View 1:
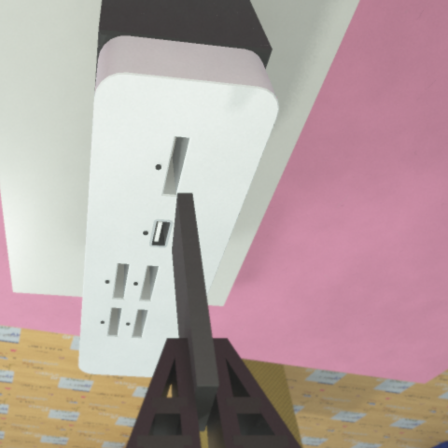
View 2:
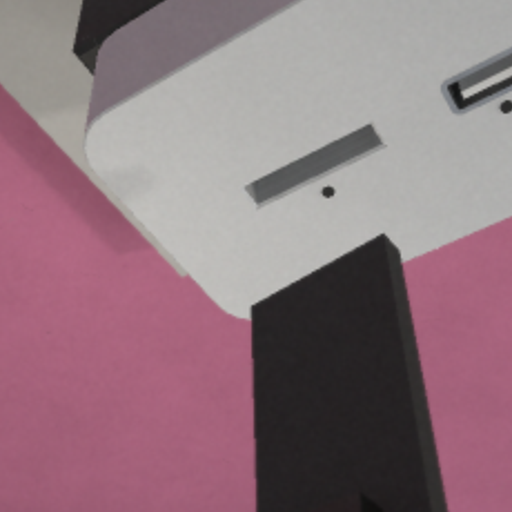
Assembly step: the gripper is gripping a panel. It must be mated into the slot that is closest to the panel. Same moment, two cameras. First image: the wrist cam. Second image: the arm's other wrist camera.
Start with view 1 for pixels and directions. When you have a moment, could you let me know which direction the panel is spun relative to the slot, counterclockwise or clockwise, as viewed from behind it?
Counterclockwise
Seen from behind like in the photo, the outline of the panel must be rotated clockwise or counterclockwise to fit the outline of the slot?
clockwise
